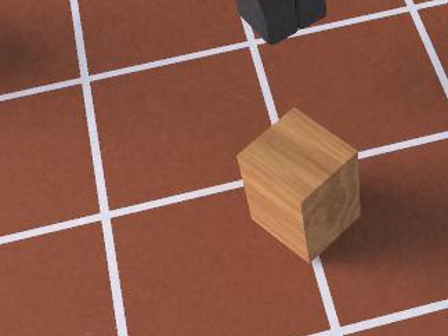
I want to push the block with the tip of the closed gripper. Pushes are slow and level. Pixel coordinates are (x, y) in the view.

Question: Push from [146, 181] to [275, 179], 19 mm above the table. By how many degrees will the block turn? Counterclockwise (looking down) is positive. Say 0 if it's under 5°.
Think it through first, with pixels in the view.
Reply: In the view, it goes mostly right.
The center of mass is at [301, 186]. Projected to the push's height, it's at [300, 178].
The push's line passes through the center of mass.
Pushing right, through the center of mass, slides it with almost no turn.
Answer: 0
